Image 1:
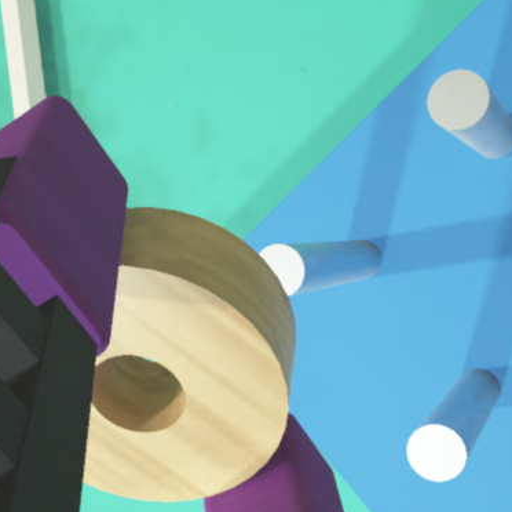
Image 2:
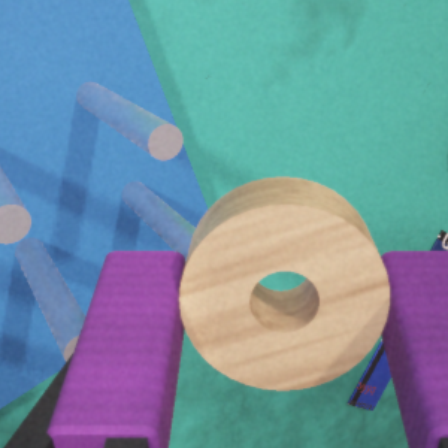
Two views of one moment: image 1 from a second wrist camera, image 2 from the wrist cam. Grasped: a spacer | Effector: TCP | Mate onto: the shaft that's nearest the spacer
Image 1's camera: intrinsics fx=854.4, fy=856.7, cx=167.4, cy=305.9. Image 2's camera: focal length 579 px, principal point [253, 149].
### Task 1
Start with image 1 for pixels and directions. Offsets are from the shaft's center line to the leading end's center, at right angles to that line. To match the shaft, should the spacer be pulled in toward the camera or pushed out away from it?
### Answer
Pushed out

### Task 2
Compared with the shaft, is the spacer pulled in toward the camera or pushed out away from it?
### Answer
Pulled in

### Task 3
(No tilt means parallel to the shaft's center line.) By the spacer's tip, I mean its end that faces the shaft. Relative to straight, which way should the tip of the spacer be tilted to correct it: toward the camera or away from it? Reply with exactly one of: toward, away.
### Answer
toward

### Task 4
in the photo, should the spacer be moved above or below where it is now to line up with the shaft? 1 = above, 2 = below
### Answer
1

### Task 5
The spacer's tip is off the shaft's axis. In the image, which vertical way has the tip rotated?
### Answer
Up

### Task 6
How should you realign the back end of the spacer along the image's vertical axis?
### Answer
Tilt it up

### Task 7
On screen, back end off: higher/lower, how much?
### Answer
Lower, 31°
